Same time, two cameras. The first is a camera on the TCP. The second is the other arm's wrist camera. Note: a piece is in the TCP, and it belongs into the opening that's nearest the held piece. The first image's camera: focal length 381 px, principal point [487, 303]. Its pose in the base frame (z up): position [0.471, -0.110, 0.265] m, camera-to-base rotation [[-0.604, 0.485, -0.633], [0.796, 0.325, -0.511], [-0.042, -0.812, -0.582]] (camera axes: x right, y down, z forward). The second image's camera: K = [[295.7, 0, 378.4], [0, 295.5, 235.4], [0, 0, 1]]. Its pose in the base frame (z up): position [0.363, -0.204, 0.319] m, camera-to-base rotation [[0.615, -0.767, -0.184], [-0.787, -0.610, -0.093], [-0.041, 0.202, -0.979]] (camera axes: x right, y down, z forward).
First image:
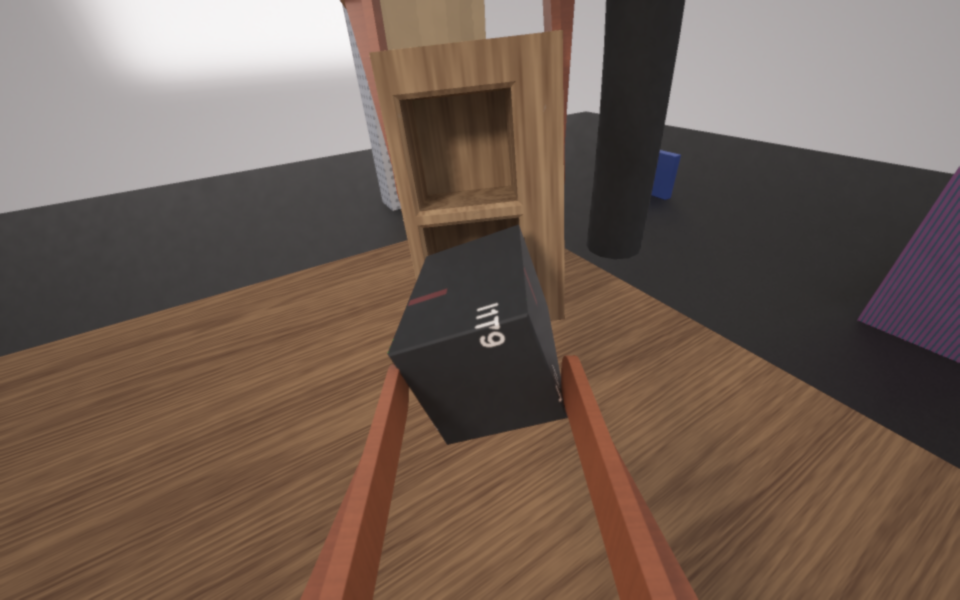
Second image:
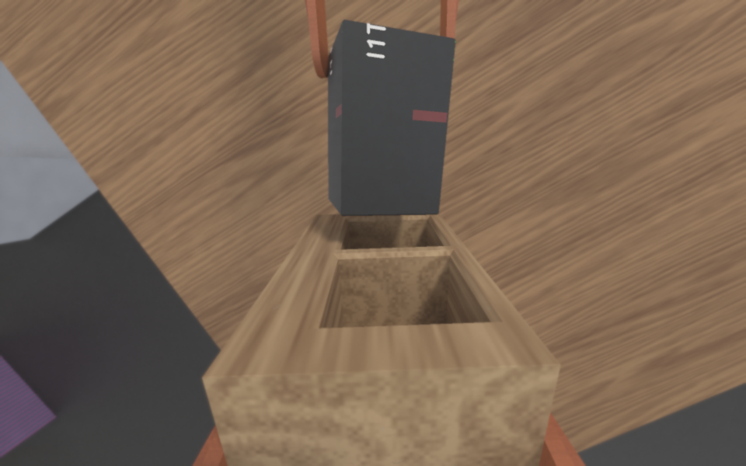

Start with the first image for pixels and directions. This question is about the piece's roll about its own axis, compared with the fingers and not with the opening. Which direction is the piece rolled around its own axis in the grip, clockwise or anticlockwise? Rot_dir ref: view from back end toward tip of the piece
Anticlockwise

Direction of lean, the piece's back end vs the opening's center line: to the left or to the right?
Left

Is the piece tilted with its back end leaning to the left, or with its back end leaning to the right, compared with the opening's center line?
Left

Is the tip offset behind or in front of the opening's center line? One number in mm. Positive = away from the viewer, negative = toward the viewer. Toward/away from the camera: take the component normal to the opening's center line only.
2.1

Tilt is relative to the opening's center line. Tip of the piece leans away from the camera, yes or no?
No

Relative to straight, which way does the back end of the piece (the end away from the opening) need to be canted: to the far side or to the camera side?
Camera side

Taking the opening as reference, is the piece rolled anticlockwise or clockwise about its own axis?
Anticlockwise

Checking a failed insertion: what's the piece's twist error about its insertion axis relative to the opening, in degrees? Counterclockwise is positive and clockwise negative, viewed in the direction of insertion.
15°
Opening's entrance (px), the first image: [476, 268]
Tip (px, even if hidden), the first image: [489, 281]
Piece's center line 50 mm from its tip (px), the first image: [485, 344]
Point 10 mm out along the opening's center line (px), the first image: [476, 276]
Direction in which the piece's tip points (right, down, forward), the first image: [0.03, -0.53, 0.85]
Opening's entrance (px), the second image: [390, 229]
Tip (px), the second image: [378, 206]
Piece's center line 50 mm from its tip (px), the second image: [382, 103]
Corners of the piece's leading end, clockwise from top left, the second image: [329, 200], [403, 200], [436, 214], [342, 216]
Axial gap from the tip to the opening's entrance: 12.2 mm
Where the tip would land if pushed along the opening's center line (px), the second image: [378, 228]
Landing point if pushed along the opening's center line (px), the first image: [488, 272]

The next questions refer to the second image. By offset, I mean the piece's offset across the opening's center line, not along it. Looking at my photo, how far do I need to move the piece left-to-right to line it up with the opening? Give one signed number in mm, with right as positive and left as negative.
+6.0 mm
